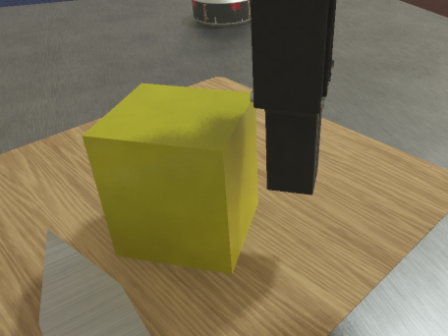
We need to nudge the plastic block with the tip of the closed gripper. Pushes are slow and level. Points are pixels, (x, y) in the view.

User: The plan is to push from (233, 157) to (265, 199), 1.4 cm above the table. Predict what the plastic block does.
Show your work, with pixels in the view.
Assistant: In the view, it goes mostly down.
The center of mass is at (185, 175). Projected to the push's height, it's at (189, 208).
The push's line passes right of the center of mass.
Pushing down, right of the center of mass, turns it clockwise.
Answer: It slides, and turns clockwise by about 40° (seen from above).
